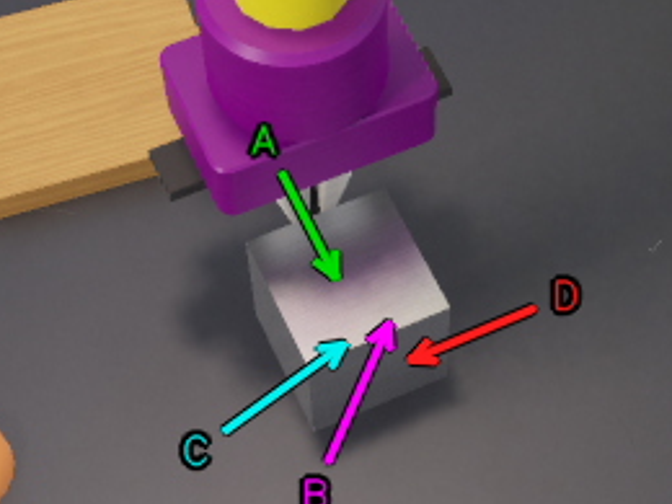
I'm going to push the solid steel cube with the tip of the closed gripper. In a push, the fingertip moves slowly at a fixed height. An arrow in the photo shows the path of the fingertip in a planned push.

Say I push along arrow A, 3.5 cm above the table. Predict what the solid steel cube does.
It slides along with almost no turn.
